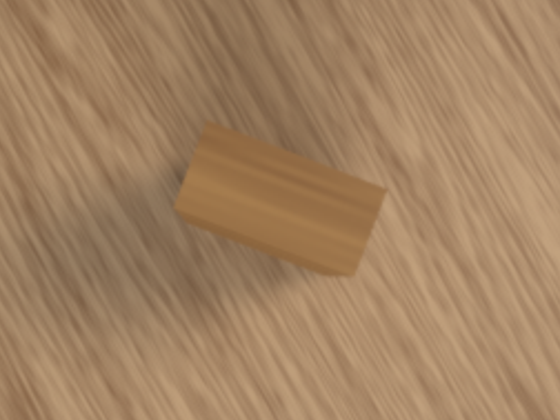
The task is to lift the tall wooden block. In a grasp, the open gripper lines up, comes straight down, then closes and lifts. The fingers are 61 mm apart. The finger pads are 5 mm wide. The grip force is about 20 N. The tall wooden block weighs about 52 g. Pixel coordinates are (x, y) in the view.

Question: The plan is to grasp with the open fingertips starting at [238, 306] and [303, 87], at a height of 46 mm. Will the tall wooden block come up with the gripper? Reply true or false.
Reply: true
